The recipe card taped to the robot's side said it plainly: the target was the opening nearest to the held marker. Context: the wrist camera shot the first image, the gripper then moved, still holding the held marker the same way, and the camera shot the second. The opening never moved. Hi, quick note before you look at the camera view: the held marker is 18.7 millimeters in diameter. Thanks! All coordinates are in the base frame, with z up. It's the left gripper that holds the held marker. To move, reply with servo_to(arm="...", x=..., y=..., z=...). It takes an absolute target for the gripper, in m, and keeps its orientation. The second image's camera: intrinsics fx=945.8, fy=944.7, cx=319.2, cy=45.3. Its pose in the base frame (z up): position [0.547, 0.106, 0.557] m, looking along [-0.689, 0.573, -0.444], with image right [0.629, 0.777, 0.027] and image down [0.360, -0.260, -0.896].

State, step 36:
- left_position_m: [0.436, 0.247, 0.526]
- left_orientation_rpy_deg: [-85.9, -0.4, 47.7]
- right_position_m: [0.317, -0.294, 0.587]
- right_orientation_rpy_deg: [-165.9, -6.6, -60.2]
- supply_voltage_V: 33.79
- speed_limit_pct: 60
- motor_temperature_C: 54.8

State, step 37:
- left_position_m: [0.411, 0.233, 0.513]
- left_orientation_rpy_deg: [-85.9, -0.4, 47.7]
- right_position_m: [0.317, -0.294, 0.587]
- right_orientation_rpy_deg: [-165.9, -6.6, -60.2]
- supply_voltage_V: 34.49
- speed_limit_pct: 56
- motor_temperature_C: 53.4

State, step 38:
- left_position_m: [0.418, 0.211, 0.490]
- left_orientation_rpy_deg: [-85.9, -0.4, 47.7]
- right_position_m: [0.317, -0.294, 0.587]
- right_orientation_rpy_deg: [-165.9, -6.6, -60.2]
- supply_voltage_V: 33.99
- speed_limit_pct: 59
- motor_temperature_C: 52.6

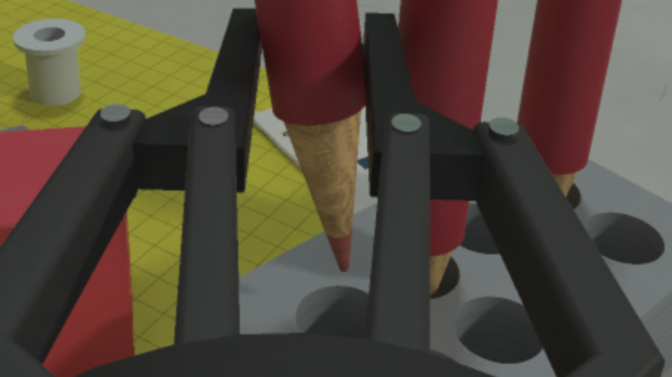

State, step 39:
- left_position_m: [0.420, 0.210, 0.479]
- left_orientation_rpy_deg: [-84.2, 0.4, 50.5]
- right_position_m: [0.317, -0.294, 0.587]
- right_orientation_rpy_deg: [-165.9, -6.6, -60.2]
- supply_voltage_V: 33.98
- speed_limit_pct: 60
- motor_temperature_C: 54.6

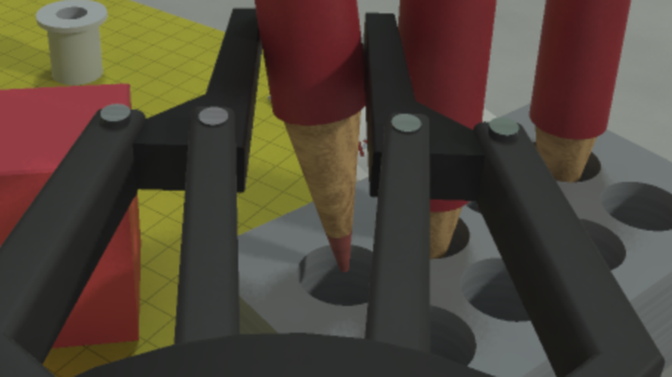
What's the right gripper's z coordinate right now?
0.587
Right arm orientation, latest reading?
[-165.9, -6.6, -60.2]
